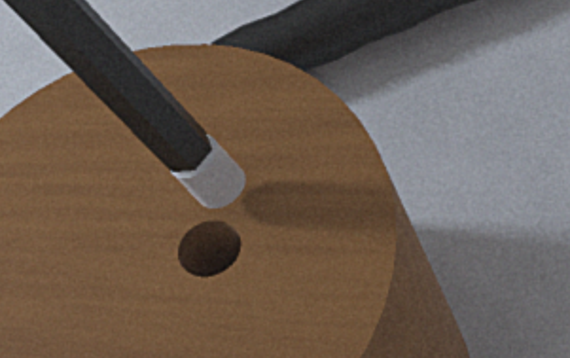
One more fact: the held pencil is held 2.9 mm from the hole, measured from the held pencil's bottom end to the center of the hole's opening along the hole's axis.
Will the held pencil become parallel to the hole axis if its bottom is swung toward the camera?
No
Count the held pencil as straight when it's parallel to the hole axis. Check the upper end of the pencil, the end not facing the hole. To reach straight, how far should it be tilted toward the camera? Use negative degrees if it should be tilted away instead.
8°
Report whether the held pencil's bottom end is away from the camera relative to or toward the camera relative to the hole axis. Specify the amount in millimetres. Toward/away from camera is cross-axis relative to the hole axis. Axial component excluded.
Away, 5.4 mm
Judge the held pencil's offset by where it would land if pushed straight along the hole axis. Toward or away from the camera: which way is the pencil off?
Away from the camera
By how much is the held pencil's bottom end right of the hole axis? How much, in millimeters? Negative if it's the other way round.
6.7
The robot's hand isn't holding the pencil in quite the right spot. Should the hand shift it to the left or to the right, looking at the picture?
It should shift it to the left.
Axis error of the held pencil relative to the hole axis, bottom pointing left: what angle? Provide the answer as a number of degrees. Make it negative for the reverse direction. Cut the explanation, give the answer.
-7
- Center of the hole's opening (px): (208, 248)
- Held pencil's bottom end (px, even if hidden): (224, 189)
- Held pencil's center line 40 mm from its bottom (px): (72, 29)
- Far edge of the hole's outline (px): (194, 226)
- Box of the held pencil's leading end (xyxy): [207, 173, 242, 206]
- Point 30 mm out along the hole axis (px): (131, 141)
